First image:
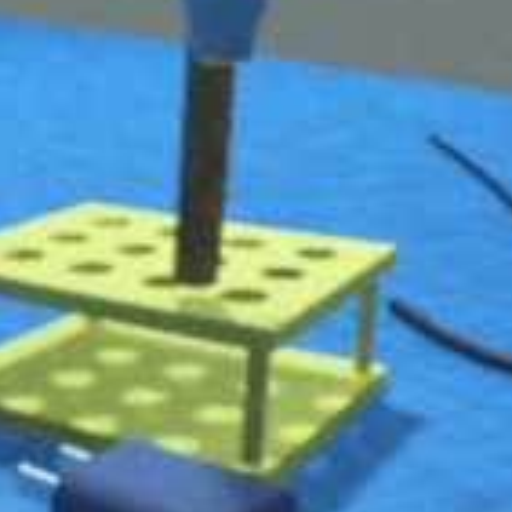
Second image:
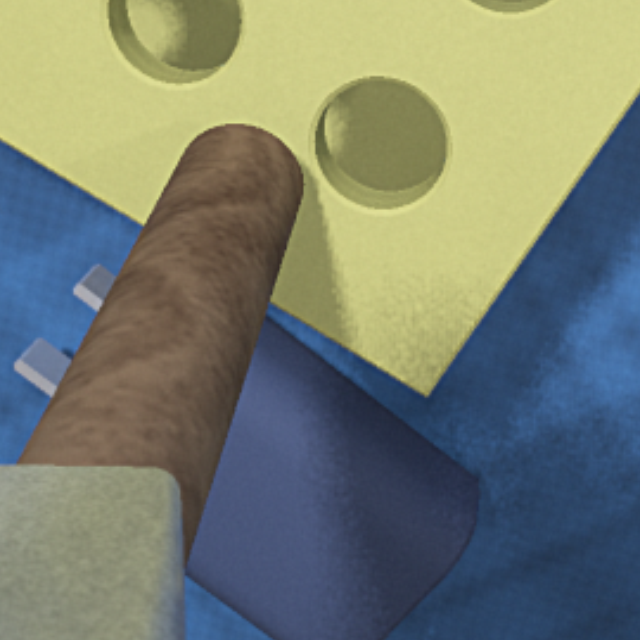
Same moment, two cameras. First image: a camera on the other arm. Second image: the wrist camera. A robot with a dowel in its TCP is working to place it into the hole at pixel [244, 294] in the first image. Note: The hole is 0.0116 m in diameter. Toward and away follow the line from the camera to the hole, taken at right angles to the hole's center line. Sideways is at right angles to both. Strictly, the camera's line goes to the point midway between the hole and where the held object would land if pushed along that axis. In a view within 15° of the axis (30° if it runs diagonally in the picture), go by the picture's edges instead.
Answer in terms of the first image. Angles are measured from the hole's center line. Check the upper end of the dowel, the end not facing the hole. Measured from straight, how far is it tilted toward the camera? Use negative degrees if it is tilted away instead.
8.4°
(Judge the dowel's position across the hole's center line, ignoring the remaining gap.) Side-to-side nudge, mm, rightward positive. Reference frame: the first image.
11 mm
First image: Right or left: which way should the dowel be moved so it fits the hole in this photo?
right
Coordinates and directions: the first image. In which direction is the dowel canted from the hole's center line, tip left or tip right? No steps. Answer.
left
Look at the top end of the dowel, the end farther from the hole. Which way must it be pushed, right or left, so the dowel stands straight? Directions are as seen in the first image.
Left
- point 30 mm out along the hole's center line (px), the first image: (249, 163)
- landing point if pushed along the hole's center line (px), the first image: (194, 297)
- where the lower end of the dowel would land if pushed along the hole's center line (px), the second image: (252, 166)
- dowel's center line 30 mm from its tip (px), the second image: (152, 391)
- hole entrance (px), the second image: (379, 147)
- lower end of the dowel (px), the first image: (195, 278)
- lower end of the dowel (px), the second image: (240, 181)
